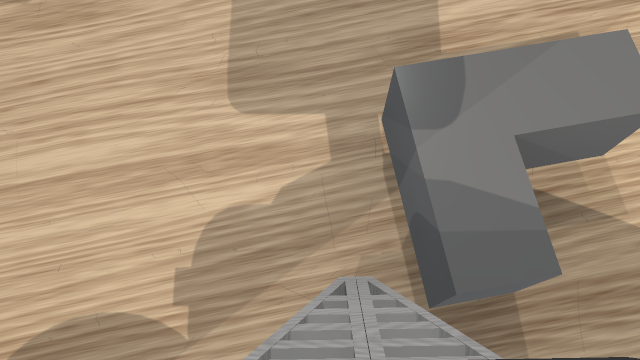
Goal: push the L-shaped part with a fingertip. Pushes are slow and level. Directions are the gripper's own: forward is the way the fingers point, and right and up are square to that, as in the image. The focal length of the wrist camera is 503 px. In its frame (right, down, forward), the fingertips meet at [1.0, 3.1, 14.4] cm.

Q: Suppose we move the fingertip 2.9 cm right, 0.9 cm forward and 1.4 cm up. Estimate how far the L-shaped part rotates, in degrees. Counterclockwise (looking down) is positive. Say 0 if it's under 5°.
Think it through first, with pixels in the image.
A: The push goes from [355, 288] to [449, 230].
In the image, it goes mostly right.
The center of mass is at [494, 152].
The push's line passes below the center of mass.
Pushing right, below the center of mass, turns it counterclockwise.
Answer: 21
